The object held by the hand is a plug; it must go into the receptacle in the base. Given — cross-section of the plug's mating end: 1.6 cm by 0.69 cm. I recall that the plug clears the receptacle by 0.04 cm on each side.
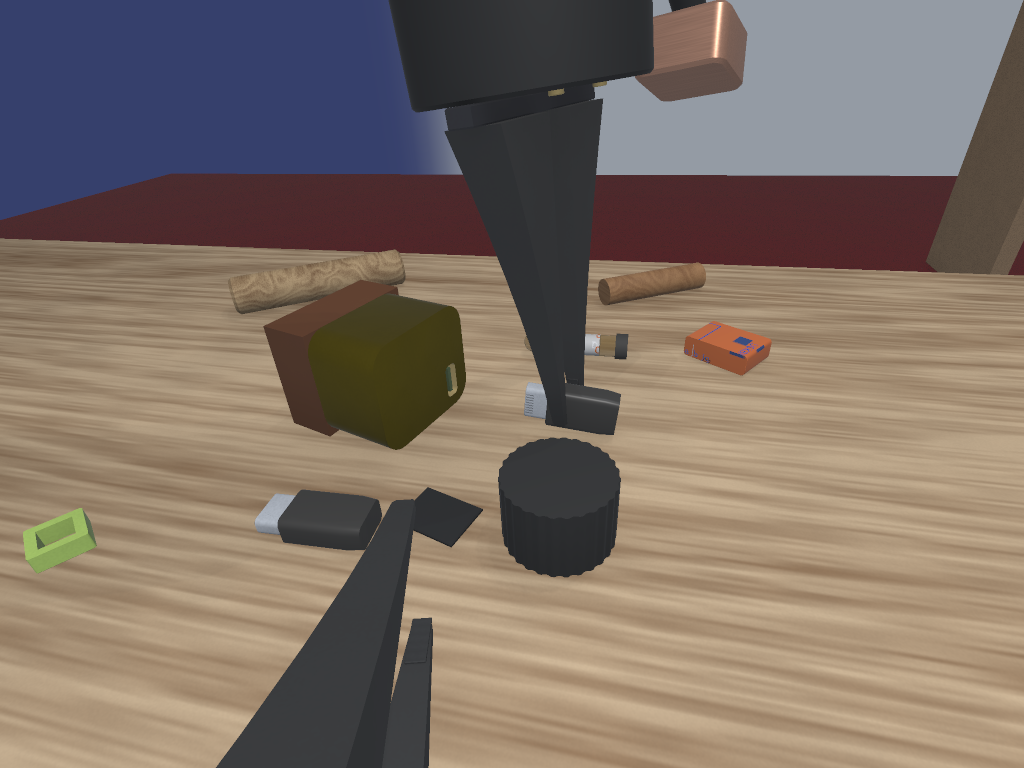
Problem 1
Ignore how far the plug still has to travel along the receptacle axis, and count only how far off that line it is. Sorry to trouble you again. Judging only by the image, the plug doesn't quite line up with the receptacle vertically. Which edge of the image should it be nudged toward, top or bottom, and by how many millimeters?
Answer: Bottom, 0.8 mm
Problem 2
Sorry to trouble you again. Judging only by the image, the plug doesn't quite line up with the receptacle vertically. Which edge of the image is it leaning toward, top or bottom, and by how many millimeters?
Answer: Top, 0.8 mm
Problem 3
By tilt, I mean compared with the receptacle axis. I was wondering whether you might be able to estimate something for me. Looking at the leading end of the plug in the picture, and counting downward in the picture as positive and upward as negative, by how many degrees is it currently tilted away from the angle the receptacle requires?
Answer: +6°
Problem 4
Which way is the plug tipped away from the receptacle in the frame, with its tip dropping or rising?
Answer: dropping
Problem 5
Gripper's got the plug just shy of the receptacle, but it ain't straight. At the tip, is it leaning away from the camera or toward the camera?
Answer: Toward
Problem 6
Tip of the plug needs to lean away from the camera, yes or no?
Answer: Yes
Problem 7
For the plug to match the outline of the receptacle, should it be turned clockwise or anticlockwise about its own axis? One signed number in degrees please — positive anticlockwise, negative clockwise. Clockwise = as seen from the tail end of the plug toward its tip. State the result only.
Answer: 0
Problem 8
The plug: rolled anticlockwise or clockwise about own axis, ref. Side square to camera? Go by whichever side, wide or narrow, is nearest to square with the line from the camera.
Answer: anticlockwise
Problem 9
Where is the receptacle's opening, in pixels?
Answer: (451, 379)
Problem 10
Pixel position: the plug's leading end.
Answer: (526, 398)
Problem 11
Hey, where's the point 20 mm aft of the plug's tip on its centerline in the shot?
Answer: (569, 406)
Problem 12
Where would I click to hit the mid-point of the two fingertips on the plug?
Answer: (569, 414)
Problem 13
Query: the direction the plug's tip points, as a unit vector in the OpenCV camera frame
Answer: [-0.97, -0.17, 0.15]
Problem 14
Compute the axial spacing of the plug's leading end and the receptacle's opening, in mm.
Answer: 40.6
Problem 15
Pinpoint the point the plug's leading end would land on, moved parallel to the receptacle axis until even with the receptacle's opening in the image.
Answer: (453, 378)
